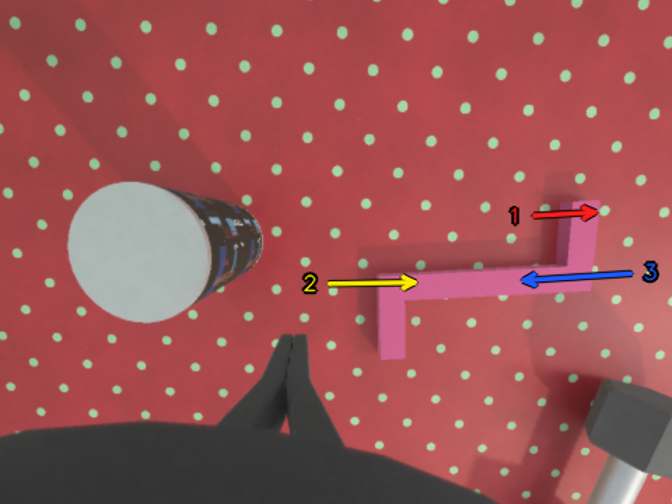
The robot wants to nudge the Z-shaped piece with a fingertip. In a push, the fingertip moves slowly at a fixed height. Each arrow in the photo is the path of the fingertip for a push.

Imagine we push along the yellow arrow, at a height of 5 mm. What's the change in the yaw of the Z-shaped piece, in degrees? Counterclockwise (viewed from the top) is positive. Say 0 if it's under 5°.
0

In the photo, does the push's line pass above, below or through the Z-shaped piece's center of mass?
Through it

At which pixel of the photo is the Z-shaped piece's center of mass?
(481, 282)

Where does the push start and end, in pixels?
From (329, 283) to (414, 282)
